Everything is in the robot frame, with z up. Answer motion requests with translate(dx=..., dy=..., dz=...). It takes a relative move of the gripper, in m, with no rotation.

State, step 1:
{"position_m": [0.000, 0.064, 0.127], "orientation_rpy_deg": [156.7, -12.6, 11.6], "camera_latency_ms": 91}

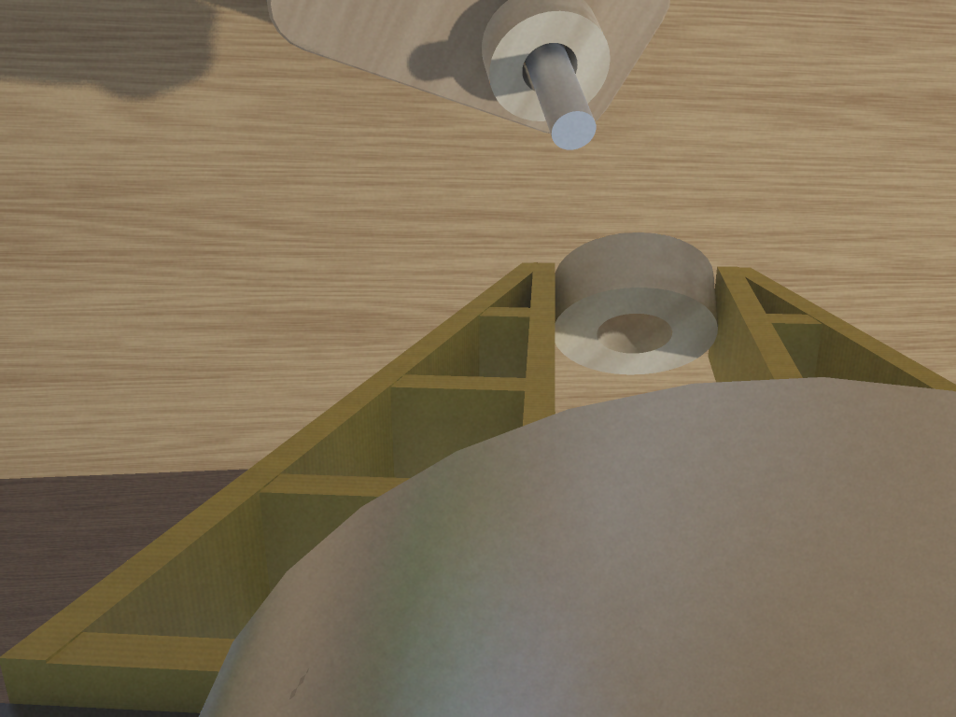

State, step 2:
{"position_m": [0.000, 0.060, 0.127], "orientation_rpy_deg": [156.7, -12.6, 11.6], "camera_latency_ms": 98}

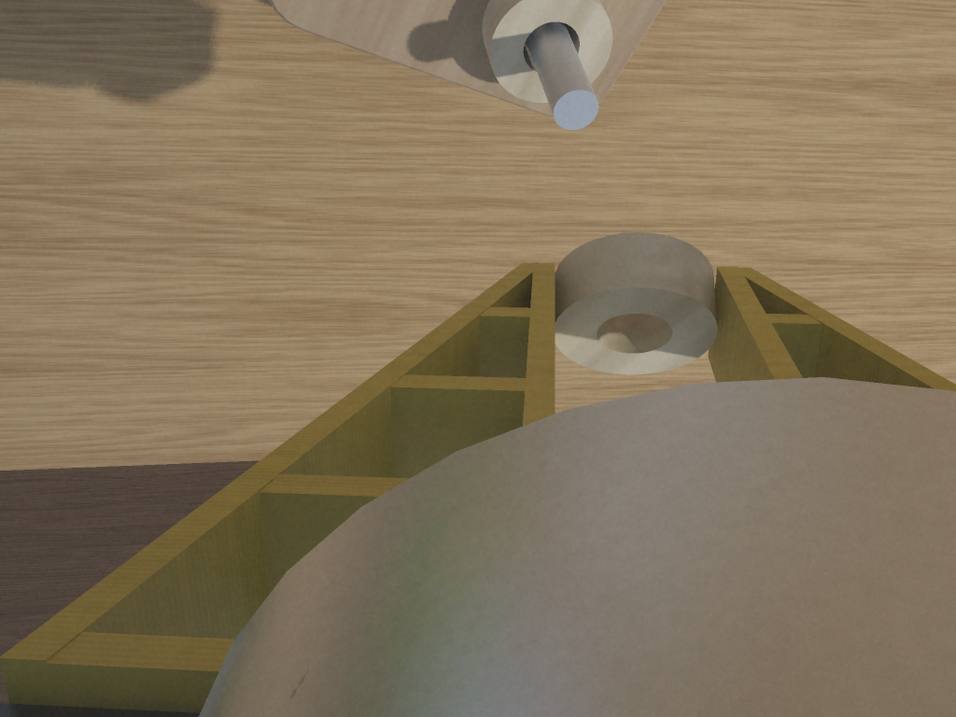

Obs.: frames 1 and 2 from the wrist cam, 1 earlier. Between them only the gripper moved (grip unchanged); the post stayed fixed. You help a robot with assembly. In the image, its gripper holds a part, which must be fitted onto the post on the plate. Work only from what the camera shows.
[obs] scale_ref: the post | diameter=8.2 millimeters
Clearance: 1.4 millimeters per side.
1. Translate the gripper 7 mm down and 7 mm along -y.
translate(dx=0.000, dy=-0.007, dz=-0.007)
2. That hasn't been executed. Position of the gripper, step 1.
[0.000, 0.064, 0.127]
